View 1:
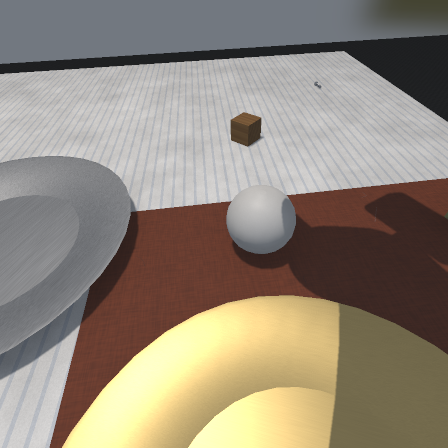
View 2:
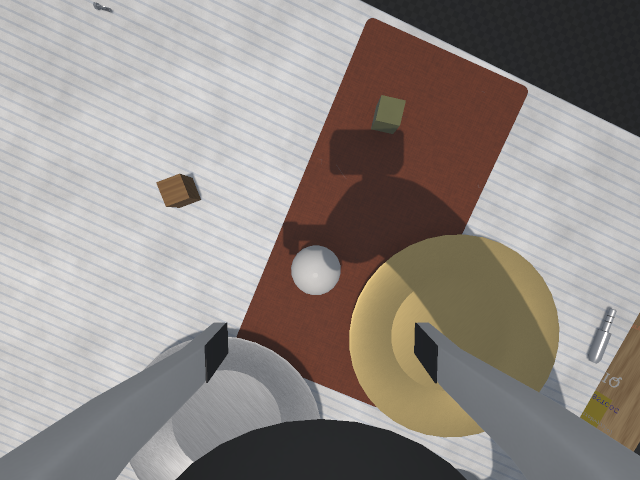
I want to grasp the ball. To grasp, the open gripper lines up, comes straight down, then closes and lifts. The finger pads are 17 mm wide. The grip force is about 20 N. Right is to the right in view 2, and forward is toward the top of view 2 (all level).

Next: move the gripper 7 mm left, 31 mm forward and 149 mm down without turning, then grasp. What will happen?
It slips out of the fingers as they lift.
